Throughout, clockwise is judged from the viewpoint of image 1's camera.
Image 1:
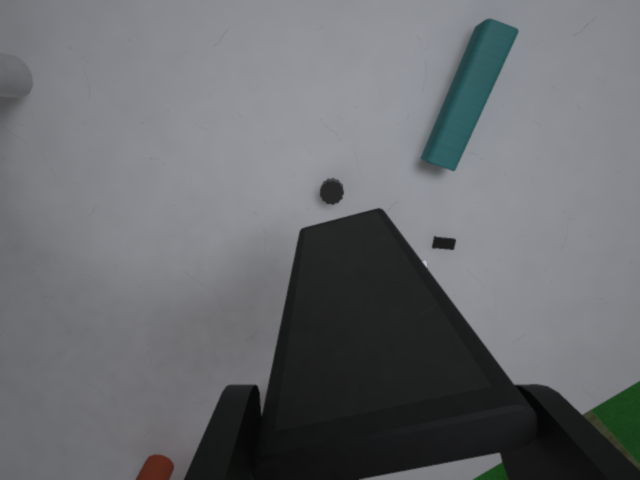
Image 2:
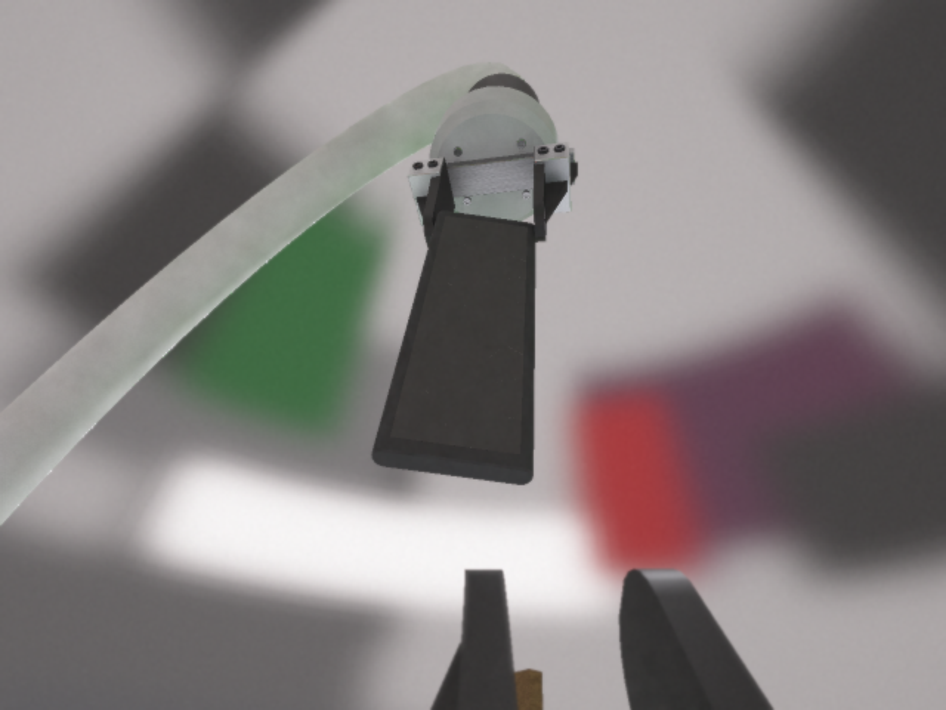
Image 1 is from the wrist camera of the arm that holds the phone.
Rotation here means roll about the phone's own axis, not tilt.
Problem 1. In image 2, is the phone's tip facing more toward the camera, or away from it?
Toward
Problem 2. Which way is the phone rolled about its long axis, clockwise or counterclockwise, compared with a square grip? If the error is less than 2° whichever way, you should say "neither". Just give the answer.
Counterclockwise
